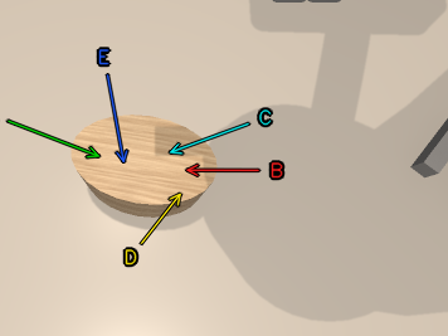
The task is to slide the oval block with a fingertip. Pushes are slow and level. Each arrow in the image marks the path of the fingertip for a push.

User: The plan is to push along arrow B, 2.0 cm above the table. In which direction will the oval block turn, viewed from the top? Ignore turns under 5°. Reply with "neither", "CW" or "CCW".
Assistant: neither
